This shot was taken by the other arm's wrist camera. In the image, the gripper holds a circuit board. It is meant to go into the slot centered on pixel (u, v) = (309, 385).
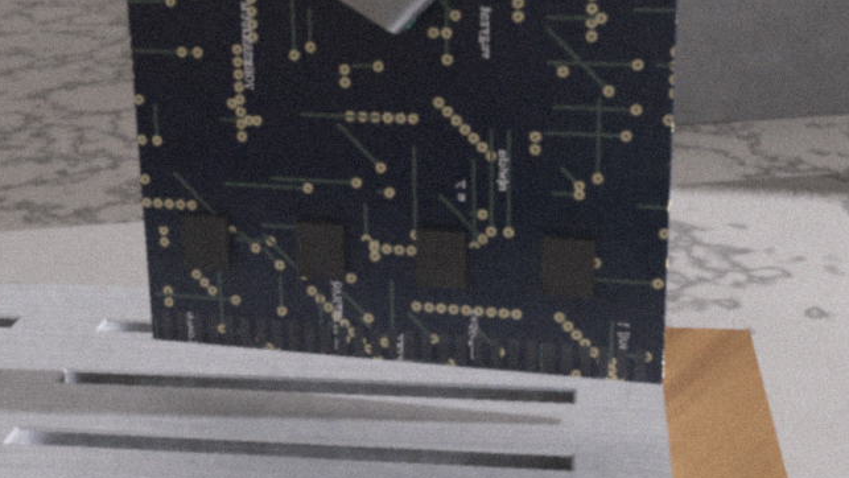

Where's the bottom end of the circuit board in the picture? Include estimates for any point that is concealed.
(396, 359)
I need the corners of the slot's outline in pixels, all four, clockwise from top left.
(66, 368), (573, 389), (573, 402), (56, 381)
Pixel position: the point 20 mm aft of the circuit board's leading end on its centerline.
(392, 194)
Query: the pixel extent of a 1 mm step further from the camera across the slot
3.6
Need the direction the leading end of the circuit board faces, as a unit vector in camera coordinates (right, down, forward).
[0.03, 0.95, 0.30]
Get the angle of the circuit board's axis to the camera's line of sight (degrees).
66°
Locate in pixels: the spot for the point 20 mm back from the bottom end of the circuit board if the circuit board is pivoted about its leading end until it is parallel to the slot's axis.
(392, 194)
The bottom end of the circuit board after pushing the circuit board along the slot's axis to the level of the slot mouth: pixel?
(397, 398)
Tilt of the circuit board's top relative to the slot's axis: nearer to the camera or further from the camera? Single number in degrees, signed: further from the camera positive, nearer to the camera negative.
0
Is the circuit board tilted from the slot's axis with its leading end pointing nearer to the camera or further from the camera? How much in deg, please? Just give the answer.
0°
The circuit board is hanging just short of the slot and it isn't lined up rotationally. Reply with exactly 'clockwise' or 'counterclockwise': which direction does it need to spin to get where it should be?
counterclockwise
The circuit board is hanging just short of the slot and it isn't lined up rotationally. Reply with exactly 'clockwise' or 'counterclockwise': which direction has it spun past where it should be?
clockwise
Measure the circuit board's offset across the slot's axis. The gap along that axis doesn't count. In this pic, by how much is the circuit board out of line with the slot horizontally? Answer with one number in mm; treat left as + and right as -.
-10.3 mm
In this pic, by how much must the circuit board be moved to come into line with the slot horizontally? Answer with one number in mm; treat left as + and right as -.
+10.3 mm
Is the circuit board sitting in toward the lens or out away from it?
in
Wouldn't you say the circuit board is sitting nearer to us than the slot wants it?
Yes
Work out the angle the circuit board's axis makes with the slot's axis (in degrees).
0°
